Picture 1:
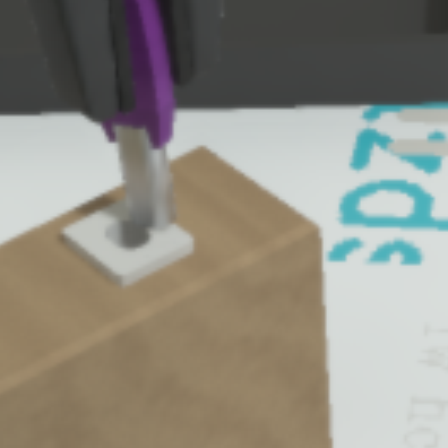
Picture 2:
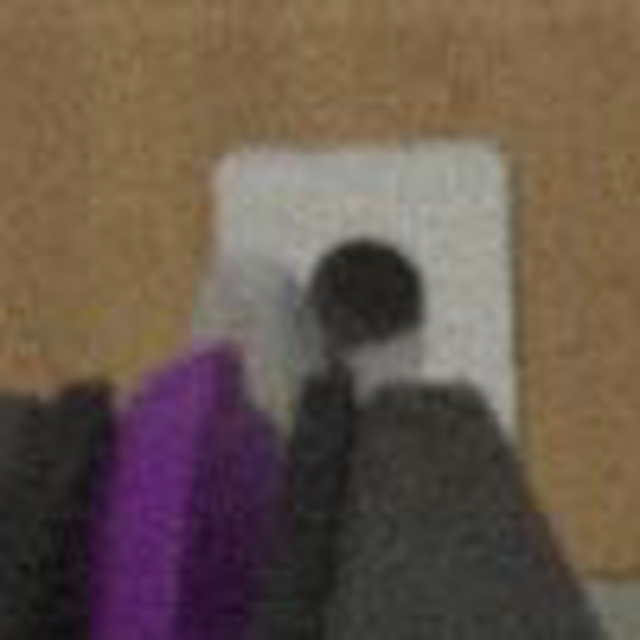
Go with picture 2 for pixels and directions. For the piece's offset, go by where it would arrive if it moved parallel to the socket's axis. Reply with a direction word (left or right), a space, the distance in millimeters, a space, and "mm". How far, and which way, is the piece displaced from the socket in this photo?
left 4.0 mm
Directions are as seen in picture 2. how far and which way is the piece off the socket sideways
4.0 mm left
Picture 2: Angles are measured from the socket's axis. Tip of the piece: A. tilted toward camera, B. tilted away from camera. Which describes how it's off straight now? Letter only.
A
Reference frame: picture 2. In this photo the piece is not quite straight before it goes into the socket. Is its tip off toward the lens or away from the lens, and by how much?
Toward the lens, 6°
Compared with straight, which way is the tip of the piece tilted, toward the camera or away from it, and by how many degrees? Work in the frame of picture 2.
Toward the camera, 6°
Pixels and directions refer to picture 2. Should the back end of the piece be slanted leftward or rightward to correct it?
It should be slanted leftward.
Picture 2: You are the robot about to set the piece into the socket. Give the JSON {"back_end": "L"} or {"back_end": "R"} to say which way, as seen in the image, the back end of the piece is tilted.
{"back_end": "R"}
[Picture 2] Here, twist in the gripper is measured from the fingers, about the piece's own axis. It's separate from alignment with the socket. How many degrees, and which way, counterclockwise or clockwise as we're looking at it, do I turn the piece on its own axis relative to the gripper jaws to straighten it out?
24 degrees clockwise
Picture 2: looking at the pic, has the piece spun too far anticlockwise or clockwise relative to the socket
anticlockwise
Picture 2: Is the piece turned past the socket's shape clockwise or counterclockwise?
counterclockwise
